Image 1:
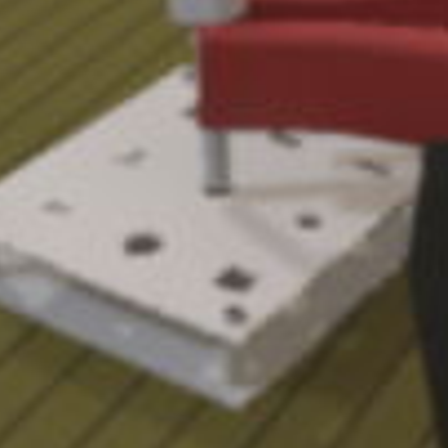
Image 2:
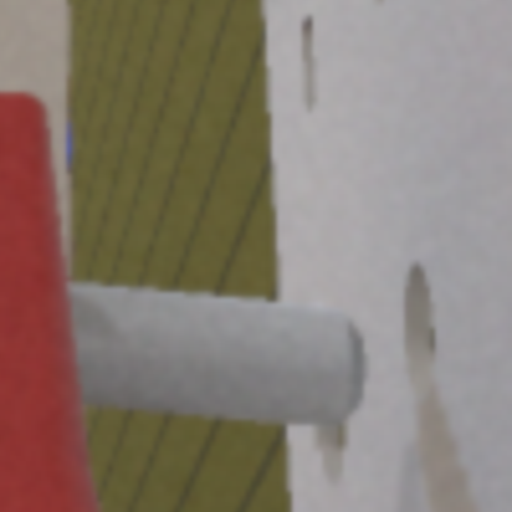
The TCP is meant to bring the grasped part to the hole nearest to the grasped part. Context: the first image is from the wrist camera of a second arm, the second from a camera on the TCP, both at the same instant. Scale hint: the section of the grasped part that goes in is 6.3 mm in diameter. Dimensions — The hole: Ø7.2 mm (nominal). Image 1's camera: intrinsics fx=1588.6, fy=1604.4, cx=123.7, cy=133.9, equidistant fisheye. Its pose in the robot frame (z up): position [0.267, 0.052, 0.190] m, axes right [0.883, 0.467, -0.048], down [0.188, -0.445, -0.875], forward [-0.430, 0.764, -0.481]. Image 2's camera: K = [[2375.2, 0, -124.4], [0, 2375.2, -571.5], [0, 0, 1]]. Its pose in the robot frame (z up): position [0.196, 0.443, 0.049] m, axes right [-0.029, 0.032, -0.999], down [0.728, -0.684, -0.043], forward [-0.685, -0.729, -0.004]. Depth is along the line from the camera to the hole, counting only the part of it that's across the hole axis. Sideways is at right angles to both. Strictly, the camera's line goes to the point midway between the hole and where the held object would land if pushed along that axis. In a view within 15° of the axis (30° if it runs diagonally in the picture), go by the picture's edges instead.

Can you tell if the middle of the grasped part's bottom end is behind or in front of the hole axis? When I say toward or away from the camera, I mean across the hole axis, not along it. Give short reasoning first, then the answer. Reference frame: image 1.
Image 1: tip at (216, 183), hole at (218, 188)
Image 2: tip at (356, 369), hole at (418, 332)
Let g be the gap along the axis, d the offset away from image 1's camera, and s the offset to the right in image 1
s ≈ -0.4 mm
In image 1 it looks 1.0 mm out along the axis: 0.86 g + 0.51 d = 1.0
In image 2 it looks 2.1 mm across the axis (down is positive): -0.75 d + 0.66 s = 2.1
Solving: g = 3.0 mm, d = -3.2 mm
Final answer: In front

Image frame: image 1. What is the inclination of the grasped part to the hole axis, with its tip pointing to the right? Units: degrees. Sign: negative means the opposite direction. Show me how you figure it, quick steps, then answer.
Tip at (216, 183)
30 mm back along its center line: (210, 51)
If it were straight, that would be at (213, 54)
The difference has a component of 3.2 px to the left
At about 4.95 px/mm, that's 3.2 / 4.95 = 0.6 mm
Its back end leans asin(0.6 / 30) = 1° that way, so its tip points to the right
Final answer: 1

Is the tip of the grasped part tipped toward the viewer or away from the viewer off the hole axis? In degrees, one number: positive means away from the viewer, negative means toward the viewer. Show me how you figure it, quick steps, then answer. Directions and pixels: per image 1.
Tip at (216, 183)
30 mm back along its center line: (210, 51)
If it were straight, that would be at (213, 54)
The difference has a component of 2.9 px away from the viewer
At about 2.19 px/mm, that's 2.9 / 2.19 = 1.3 mm
Its back end leans asin(1.3 / 30) = 2° that way, so its tip points toward the viewer
Final answer: -2

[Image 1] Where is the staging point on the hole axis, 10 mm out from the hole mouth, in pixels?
(217, 147)

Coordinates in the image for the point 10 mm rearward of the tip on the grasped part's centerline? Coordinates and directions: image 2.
(178, 352)

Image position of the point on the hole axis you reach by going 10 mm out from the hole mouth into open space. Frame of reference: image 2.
(238, 324)

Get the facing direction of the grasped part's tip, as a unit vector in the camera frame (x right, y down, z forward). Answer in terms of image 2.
[1.00, 0.09, 0.00]

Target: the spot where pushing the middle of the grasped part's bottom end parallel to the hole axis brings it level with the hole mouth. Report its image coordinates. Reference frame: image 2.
(410, 371)

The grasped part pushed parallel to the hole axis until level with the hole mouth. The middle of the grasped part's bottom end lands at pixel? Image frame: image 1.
(216, 195)
